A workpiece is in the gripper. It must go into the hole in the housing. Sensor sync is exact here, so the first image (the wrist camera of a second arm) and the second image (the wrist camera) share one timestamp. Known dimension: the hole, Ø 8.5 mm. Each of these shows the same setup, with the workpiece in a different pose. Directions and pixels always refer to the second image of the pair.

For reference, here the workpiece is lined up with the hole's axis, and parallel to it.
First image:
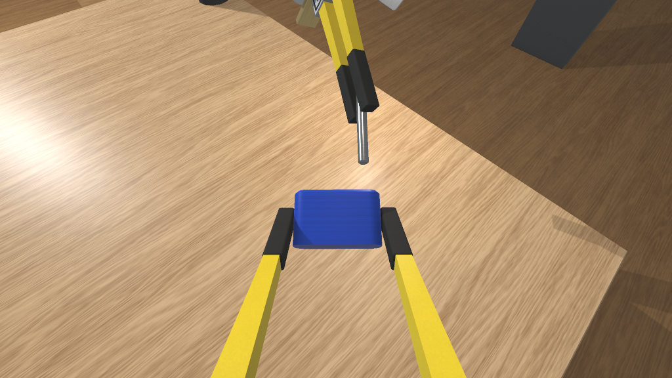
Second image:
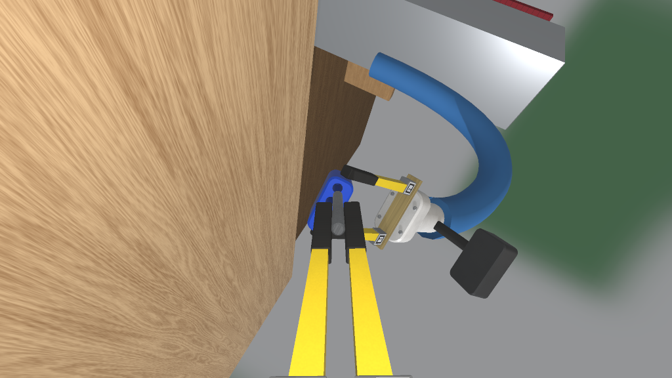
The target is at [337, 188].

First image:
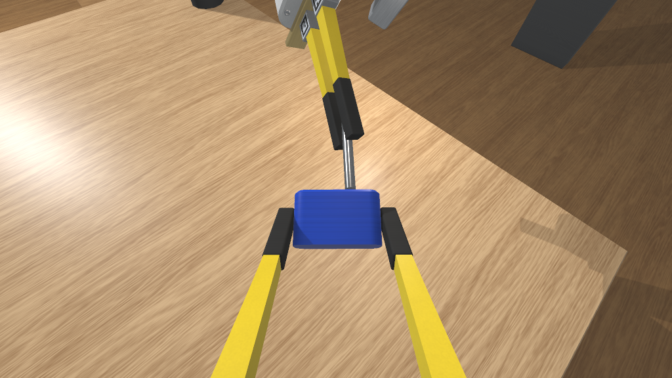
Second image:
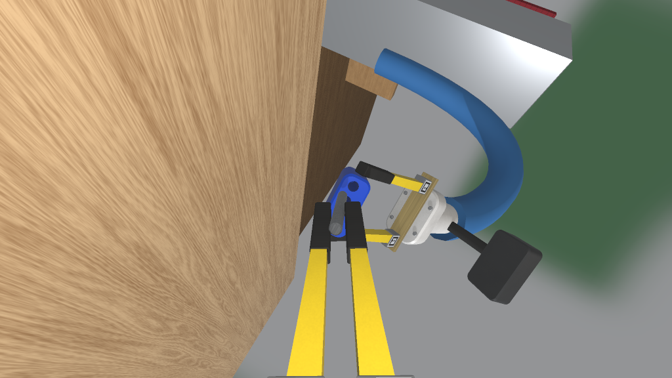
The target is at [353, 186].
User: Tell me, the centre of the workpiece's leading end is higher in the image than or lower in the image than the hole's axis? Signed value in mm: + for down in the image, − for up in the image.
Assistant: 5.8
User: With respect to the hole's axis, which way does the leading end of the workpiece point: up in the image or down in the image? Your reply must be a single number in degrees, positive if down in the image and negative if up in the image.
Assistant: 0
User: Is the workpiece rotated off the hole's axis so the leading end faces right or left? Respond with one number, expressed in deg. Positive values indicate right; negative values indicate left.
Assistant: 4
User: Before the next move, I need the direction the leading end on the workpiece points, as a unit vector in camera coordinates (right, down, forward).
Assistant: [0.08, -0.24, 0.97]

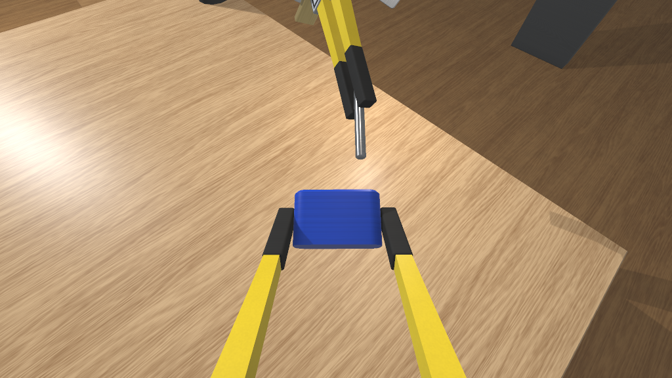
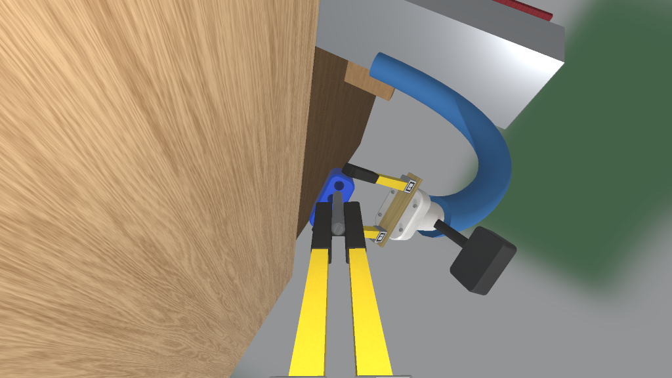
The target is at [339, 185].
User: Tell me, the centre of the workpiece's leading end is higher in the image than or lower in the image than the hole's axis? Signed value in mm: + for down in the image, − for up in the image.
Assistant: 1.1
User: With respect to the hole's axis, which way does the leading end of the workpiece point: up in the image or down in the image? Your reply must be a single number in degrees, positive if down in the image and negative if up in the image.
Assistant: 0
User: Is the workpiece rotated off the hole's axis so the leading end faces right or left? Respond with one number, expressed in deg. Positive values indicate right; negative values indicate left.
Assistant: 0
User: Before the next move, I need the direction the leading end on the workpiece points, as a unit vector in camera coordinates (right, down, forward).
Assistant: [0.01, -0.24, 0.97]

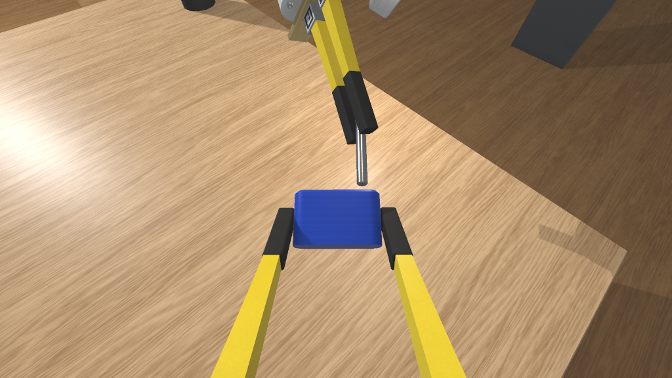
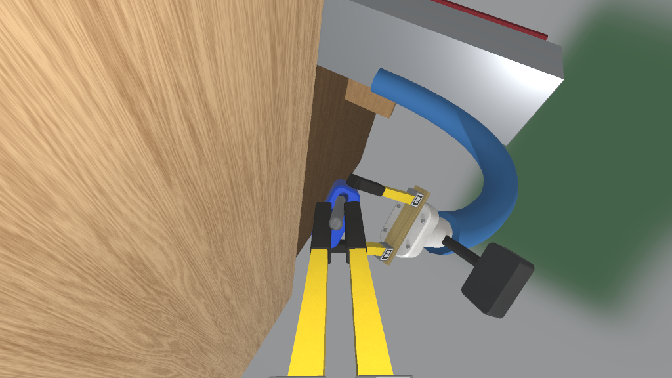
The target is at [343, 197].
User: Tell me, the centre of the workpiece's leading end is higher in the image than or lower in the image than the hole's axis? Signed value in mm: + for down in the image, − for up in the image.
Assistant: 0.1
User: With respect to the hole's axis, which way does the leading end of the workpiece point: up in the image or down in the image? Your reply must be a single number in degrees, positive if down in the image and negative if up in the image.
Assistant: 2
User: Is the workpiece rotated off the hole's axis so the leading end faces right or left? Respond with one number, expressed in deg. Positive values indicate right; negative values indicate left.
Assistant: 3
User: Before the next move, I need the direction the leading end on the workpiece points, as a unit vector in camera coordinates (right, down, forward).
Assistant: [0.06, -0.14, 0.99]
